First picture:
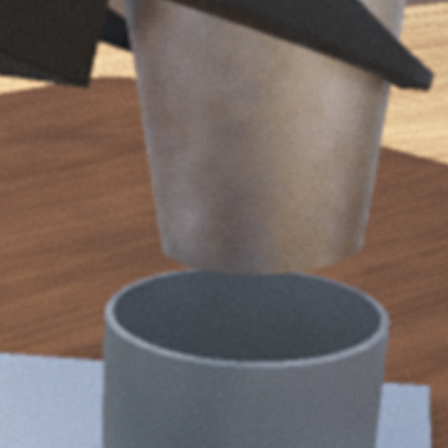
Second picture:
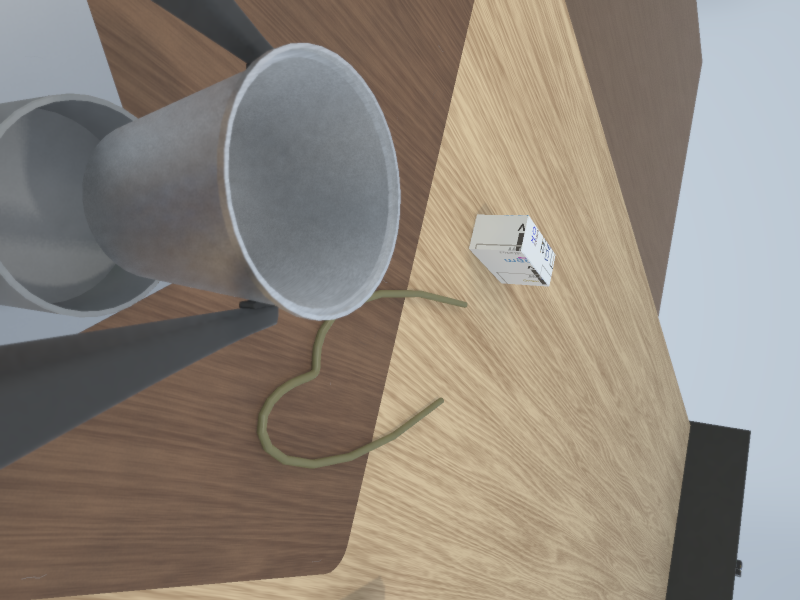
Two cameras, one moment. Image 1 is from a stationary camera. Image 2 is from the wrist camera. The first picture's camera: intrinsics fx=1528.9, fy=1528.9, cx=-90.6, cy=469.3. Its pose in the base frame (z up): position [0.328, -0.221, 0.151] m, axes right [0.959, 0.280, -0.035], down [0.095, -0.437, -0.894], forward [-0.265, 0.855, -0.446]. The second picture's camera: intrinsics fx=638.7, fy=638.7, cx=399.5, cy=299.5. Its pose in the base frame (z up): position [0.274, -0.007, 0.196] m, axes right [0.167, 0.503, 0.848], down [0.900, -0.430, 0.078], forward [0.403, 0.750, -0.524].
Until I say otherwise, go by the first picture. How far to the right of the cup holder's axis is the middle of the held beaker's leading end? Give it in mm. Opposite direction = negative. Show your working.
Leading end at (261, 243), cup holder at (244, 311)
Gap along the axis ≈ 11.8 mm
Pushed straight in, it lands at (257, 295)
Its miss has a component of 11.5 px to the right
Scale that way ≈ 4.75 px/mm
Offset = 11.5 / 4.75 = 2.4 mm
Final answer: 2.4
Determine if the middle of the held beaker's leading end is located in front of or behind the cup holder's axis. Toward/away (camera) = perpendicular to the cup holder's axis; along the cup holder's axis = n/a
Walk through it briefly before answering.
The first picture: leading end at (261, 243), cup holder at (244, 311)
The second picture: leading end at (155, 202), cup holder at (94, 208)
Let g be the gap along the axis, d the offset away from the first picture's camera, and s the offset to the right in the first picture
s ≈ 2.4 mm
In the first picture it looks 14.7 mm out along the axis: 0.94 g + 0.35 d = 14.7
In the second picture it looks 15.3 mm out along the axis: 0.54 g + 0.78 d + 0.32 s = 15.3
Solving: g = 11.7 mm, d = 10.5 mm
Final answer: behind
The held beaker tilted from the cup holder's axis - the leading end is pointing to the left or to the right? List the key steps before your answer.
Leading end at (261, 243)
30 mm back along its center line: (262, 103)
If it were straight, that would be at (271, 103)
The difference has a component of 8.3 px to the left
At about 4.97 px/mm, that's 8.3 / 4.97 = 1.7 mm
Its back end leans asin(1.7 / 30) = 3° that way, so its leading end points to the right
Final answer: right
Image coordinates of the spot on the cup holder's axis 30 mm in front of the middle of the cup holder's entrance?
(254, 173)
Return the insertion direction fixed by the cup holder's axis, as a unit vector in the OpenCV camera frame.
[0.03, 0.89, 0.45]
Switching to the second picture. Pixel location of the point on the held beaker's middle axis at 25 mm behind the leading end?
(218, 196)
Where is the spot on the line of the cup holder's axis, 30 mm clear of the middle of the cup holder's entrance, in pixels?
(167, 208)
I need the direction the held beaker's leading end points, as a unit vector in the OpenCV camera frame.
[-0.84, -0.02, 0.54]
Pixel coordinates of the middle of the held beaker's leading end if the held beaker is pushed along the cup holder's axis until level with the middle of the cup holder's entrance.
(128, 202)
